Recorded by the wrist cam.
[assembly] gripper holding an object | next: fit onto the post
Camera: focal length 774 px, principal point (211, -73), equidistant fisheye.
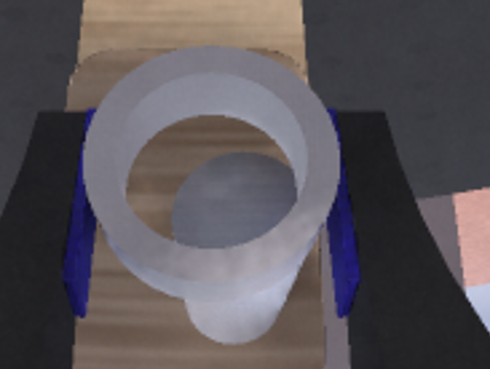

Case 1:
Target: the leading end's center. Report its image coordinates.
(211, 191)
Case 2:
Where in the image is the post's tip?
(244, 217)
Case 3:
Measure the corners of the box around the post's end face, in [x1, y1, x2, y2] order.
[172, 152, 315, 286]
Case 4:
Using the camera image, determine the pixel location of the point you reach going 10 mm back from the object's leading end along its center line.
(211, 162)
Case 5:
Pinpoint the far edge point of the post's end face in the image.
(247, 152)
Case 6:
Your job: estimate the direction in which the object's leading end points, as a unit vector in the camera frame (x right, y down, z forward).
[0.00, 0.62, 0.78]
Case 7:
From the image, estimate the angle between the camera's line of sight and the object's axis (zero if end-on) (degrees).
18.8
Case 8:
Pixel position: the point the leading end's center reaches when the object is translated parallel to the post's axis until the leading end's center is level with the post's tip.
(211, 225)
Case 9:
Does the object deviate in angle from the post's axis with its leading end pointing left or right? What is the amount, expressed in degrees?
0.1° left
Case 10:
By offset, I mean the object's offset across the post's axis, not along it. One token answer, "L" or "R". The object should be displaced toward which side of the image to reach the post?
R
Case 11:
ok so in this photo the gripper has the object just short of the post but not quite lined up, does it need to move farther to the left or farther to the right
farther to the right
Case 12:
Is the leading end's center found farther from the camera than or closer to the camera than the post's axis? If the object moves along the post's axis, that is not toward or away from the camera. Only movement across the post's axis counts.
Closer
